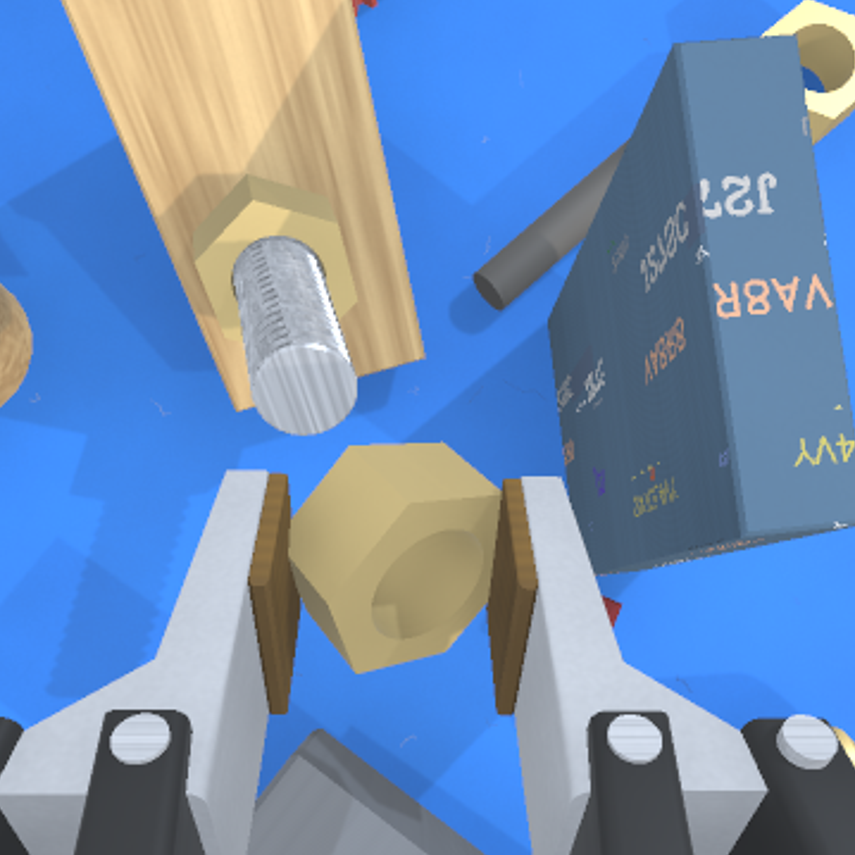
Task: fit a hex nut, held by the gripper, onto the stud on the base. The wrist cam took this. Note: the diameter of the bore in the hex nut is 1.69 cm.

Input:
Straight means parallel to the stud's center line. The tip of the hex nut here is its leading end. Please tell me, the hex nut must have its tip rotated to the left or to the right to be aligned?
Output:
To the right.

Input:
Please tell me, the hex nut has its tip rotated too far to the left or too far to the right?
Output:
Too far to the left.

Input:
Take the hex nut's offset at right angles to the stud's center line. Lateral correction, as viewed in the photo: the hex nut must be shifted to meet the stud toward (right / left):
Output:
Left

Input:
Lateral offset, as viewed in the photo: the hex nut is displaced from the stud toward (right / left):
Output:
Right

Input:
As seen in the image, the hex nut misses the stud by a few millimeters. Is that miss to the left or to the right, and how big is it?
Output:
To the right, 4.2 mm

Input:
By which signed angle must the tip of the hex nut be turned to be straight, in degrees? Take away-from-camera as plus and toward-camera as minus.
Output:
+2.7°

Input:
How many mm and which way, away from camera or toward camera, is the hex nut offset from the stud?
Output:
8.5 mm away from the camera.
